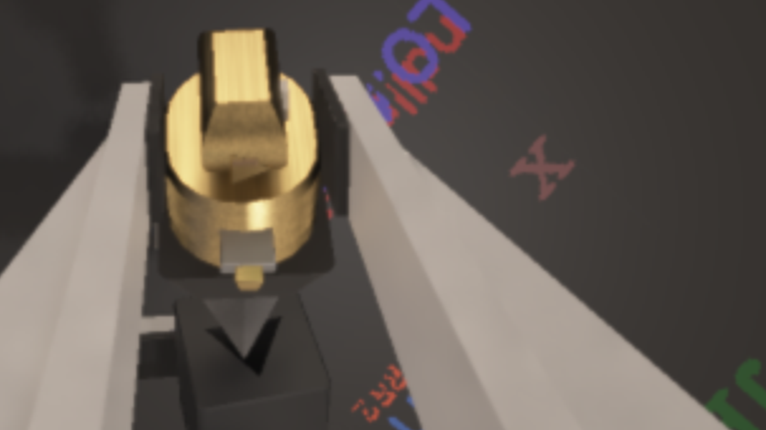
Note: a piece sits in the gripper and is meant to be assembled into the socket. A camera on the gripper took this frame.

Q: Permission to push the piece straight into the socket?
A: No. Tilt the piece's back end 11 degrees away from the camera, pivoting on its tip. Twist it 10 degrees counterclockwise, as seen from its back end. Move the piece 1.1 mm right and 1.9 mm away from the camera. Then push it straight in.

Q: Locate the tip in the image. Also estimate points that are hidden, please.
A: [241, 319]

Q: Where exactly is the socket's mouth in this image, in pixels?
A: [248, 340]

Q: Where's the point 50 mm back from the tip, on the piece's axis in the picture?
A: [240, 112]

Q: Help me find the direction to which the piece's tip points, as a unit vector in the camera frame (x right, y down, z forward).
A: [0.04, 0.66, 0.75]

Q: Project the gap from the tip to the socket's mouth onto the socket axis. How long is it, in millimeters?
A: 7.4 mm

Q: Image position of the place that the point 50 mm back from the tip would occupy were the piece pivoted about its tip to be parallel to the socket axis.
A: [240, 60]
